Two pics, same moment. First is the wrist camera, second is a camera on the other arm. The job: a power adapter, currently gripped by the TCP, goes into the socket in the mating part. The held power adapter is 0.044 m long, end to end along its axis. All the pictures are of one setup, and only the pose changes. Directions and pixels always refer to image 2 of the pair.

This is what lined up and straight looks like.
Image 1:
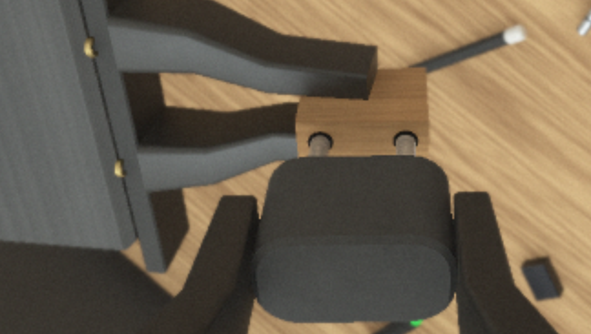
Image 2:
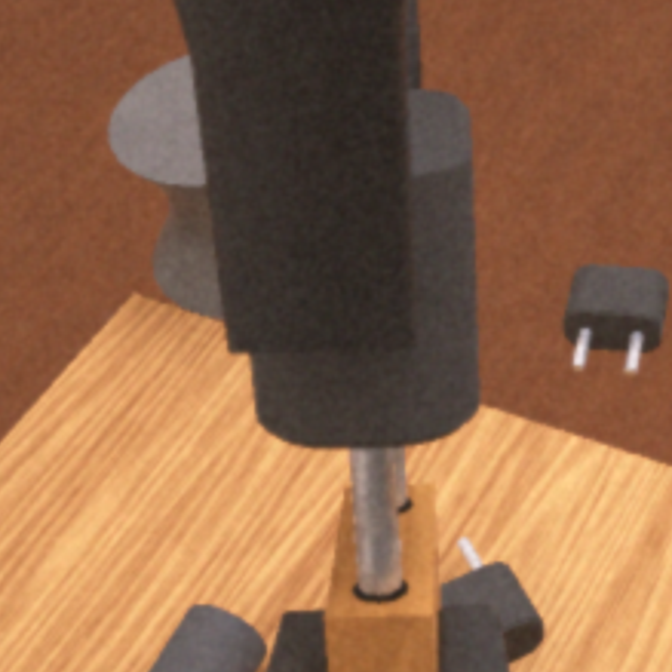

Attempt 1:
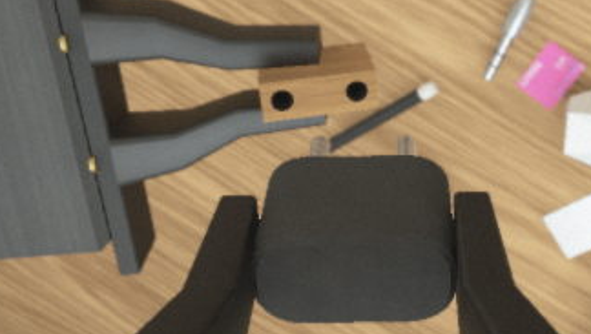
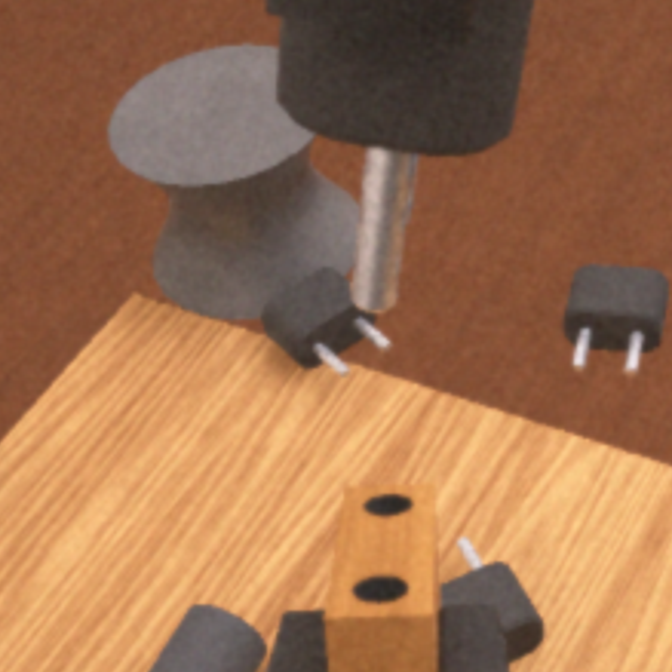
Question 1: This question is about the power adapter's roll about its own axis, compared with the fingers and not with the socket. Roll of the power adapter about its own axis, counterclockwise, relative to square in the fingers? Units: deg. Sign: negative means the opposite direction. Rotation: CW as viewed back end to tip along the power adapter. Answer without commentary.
0
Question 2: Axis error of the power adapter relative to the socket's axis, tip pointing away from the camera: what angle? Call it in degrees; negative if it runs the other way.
10
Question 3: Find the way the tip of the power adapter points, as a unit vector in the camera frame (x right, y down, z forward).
[-0.14, 0.81, 0.57]

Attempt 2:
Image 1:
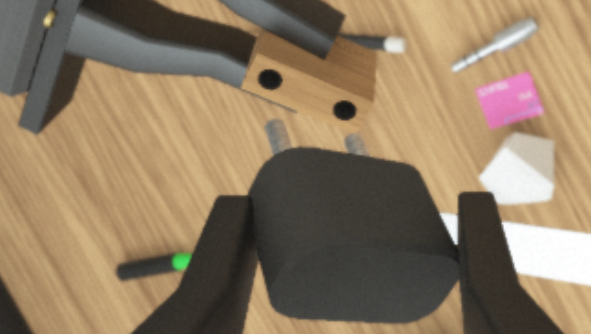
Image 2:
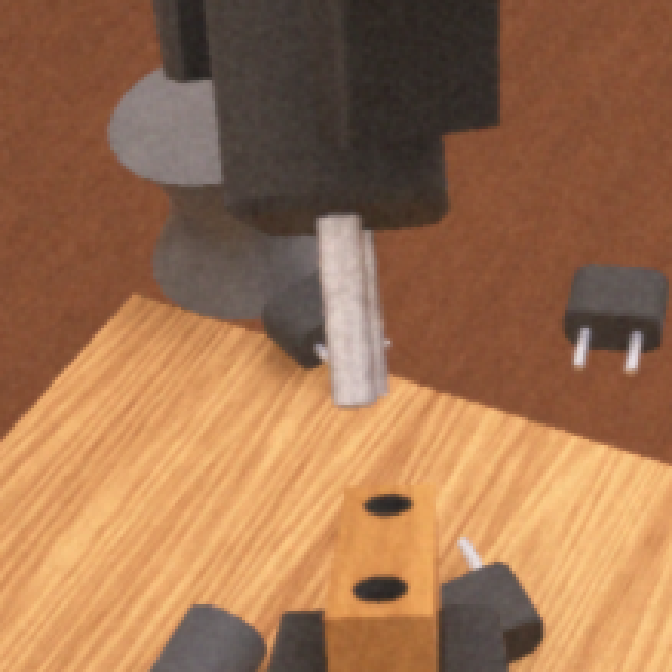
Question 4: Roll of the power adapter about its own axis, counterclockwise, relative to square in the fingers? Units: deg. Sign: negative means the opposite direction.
-28
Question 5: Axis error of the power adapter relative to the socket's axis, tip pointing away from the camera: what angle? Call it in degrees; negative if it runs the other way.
-19
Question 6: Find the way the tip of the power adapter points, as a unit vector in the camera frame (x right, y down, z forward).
[0.08, 0.99, 0.12]

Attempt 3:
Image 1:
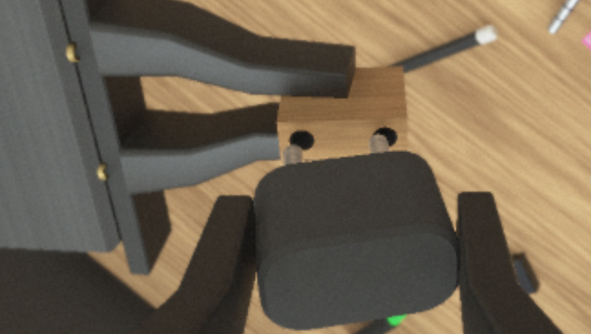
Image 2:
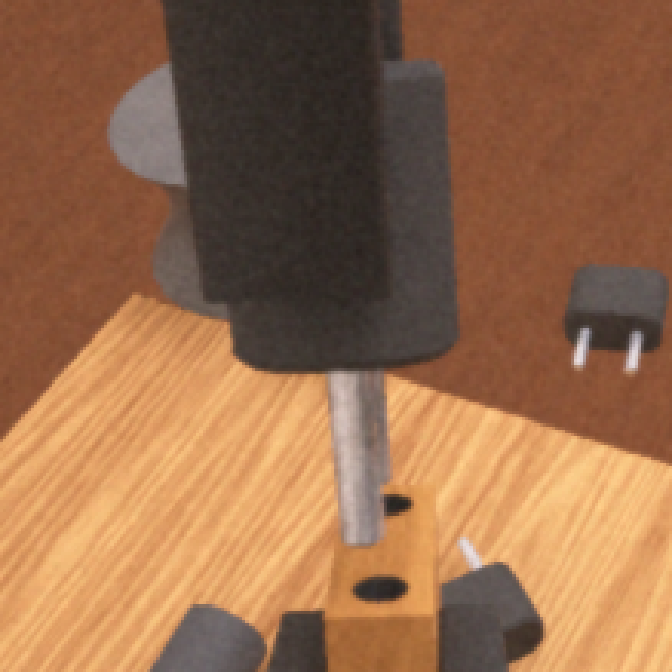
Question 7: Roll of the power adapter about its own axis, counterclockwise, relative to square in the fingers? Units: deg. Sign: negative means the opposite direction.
1
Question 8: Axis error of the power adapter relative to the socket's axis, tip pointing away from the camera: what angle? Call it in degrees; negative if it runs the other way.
-8
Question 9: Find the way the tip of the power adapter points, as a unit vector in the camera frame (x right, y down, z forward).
[0.05, 0.95, 0.31]

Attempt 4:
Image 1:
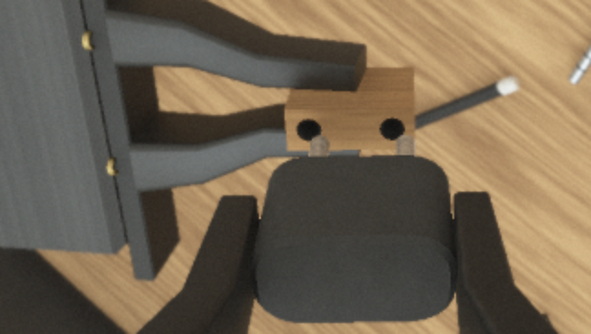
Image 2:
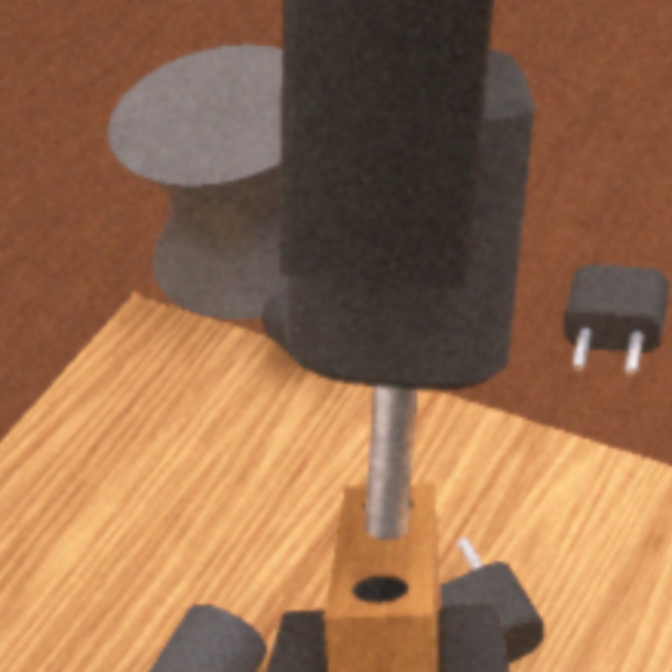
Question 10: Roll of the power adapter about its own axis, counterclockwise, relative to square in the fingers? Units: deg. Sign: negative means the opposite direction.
0
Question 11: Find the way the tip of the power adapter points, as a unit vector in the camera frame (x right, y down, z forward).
[-0.09, 0.90, 0.43]

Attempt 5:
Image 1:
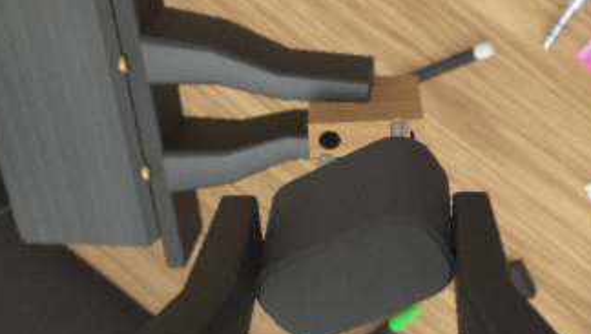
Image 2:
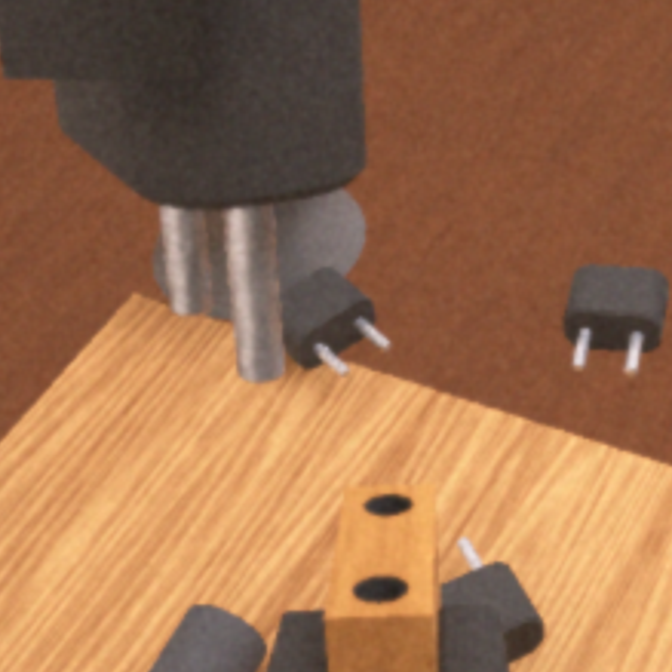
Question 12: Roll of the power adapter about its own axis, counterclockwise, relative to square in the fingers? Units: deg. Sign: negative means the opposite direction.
29
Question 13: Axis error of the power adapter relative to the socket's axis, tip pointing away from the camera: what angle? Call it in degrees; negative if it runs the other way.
3
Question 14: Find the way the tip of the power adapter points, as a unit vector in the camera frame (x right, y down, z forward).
[0.00, 0.87, 0.48]
